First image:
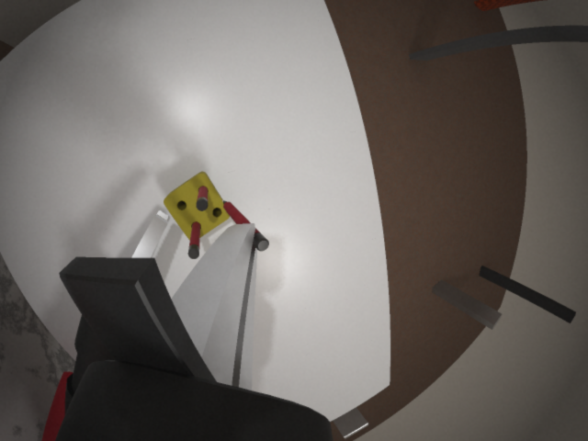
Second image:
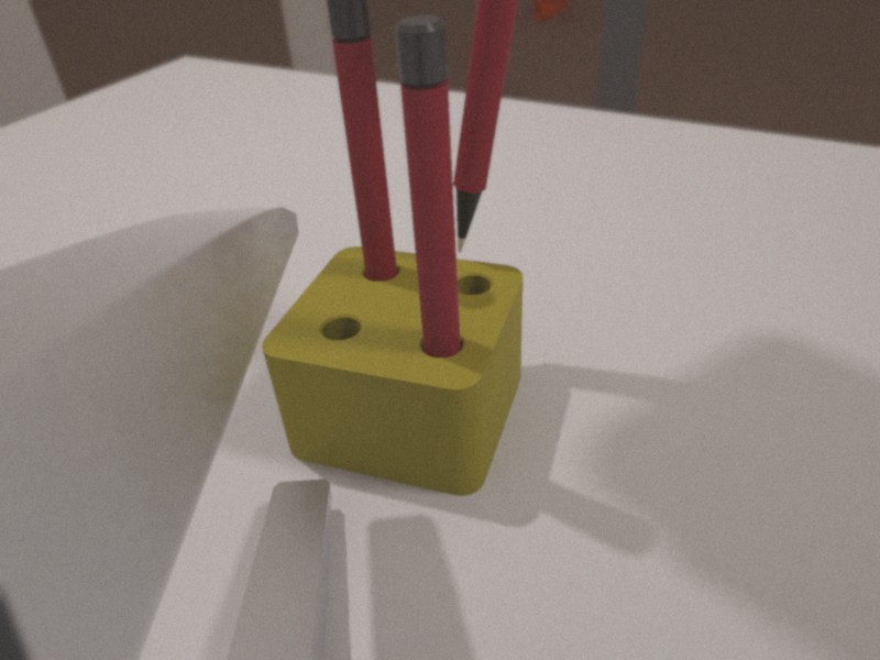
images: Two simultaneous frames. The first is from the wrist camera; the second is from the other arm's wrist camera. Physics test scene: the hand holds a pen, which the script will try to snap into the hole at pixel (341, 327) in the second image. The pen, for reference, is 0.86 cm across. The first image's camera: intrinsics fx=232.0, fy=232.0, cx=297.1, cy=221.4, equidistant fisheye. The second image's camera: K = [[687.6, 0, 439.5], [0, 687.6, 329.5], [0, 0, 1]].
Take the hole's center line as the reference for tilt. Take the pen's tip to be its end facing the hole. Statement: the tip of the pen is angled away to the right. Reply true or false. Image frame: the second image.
false
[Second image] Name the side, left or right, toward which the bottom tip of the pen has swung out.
left
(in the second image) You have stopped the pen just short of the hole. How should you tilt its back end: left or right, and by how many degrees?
Left, 10°
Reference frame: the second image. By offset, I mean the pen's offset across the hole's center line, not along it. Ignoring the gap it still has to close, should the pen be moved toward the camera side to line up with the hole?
Yes
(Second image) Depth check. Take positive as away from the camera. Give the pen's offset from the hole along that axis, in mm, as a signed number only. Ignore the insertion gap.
+26.6
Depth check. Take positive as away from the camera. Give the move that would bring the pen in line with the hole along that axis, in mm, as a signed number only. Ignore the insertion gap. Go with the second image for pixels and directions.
-26.6
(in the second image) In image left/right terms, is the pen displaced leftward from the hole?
No
